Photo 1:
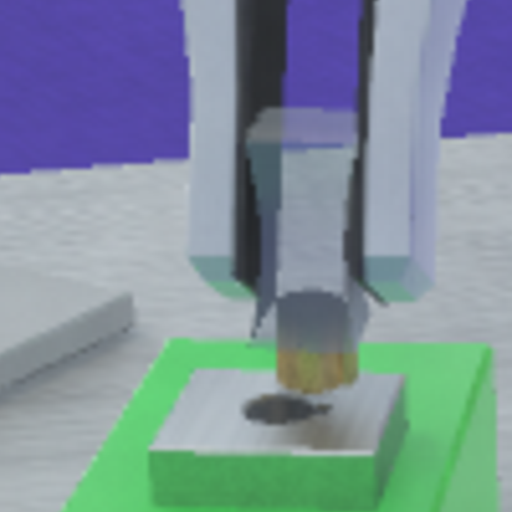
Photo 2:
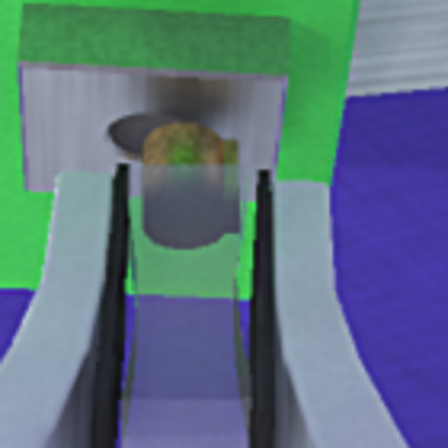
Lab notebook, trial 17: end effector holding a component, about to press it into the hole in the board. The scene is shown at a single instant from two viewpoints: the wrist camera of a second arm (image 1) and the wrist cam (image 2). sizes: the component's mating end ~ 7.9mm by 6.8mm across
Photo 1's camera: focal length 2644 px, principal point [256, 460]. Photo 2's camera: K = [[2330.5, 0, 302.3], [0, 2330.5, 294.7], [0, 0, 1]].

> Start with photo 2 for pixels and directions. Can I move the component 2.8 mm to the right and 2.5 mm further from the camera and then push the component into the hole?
Not yet. That move goes the wrong way. Tilt the component's tail end 3° to the left, pivoting on its tip. Move the component 2.8 mm to the left and 2.5 mm further from the camera. Then push it straight in.
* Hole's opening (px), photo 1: [279, 408]
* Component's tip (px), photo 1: [310, 380]
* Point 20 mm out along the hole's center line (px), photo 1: [267, 215]
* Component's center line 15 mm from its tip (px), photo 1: [309, 237]
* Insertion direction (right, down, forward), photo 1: [0.06, 0.91, 0.41]
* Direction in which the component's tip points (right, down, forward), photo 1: [0.02, 0.91, 0.42]
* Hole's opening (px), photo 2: [150, 138]
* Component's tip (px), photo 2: [183, 143]
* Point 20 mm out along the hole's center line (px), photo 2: [140, 346]
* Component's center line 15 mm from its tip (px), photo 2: [185, 301]
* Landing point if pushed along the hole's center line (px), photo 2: [184, 124]
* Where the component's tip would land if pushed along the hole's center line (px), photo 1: [312, 398]
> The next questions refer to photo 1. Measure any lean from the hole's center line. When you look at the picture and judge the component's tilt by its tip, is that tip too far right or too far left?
The tip is too far left.
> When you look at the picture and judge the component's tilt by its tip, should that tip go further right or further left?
The tip should go further right.
